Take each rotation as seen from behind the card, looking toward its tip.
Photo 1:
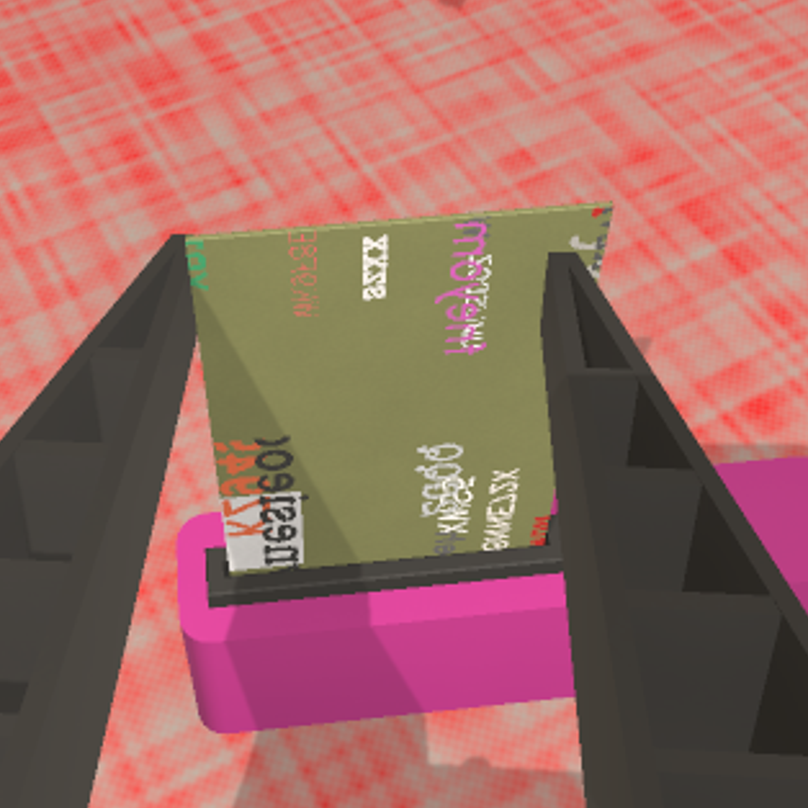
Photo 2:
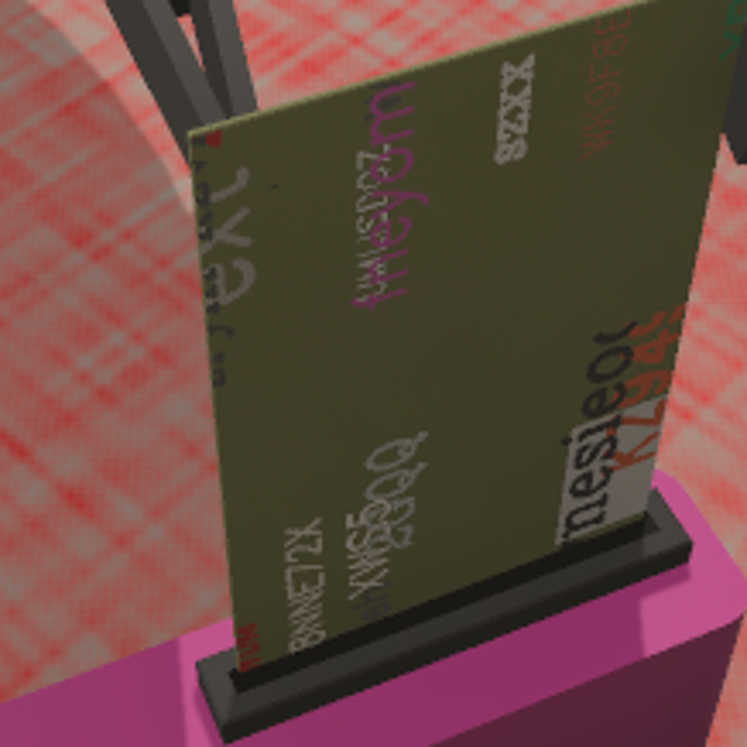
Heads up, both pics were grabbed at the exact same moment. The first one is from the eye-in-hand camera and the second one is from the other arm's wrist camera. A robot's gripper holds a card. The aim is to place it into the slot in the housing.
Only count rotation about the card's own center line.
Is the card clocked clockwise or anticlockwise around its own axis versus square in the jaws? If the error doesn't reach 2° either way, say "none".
Anticlockwise
